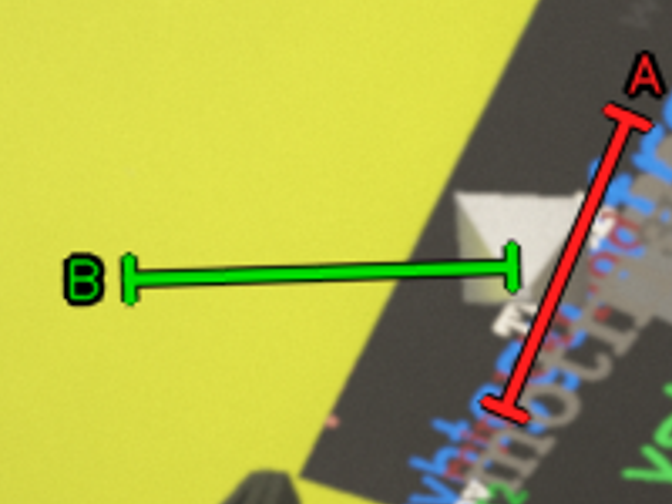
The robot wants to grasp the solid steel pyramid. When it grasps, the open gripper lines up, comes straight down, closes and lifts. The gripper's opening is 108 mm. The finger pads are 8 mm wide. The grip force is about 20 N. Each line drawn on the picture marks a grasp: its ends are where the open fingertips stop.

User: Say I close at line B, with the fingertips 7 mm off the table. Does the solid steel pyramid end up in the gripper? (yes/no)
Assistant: no
